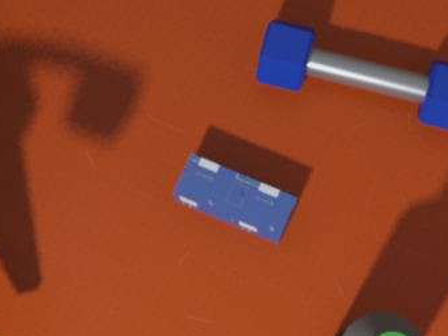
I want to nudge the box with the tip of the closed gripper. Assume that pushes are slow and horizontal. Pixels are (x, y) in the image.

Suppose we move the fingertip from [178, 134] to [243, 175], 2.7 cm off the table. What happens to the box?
It slides along with almost no turn.
